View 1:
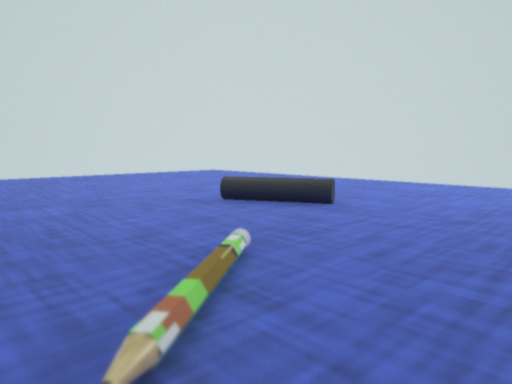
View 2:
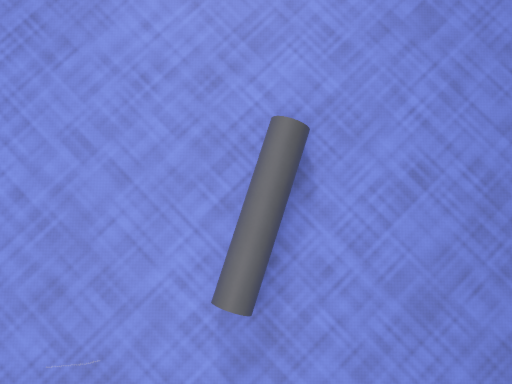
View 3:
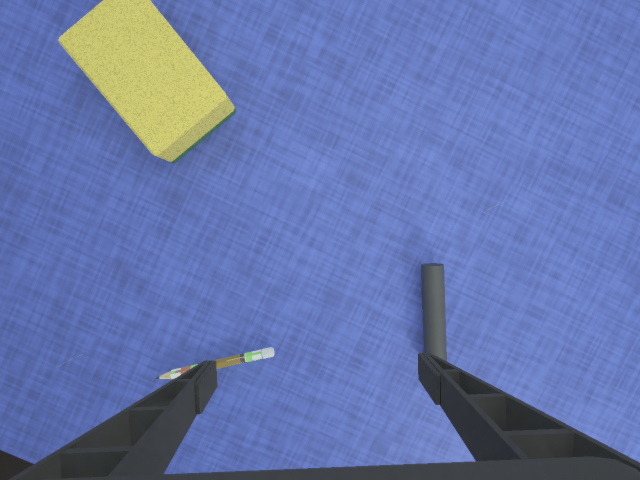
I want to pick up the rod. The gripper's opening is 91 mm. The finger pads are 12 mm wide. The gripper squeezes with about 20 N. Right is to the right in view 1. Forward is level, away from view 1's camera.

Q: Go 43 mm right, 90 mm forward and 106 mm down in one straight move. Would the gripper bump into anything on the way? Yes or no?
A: No
